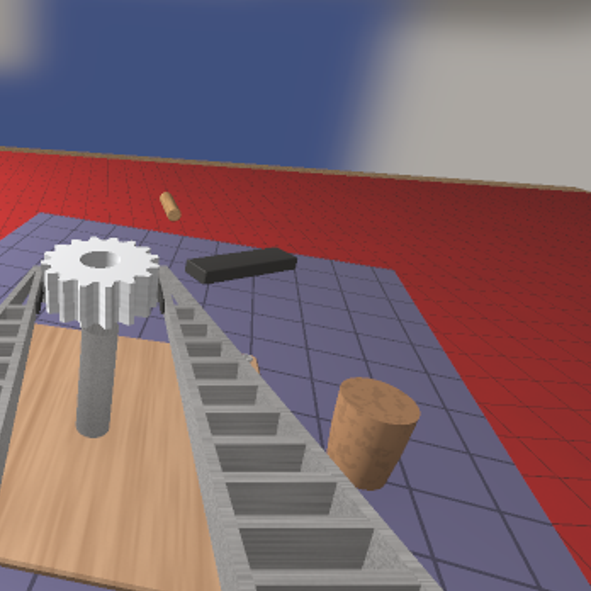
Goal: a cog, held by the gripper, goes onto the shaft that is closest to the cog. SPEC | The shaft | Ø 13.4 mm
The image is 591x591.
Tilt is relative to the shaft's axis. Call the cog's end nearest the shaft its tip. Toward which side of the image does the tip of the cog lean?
Right
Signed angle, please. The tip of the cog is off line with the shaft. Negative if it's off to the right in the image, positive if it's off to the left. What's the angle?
-4°
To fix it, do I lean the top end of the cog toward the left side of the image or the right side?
Right side
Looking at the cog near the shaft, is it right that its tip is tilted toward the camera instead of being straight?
No
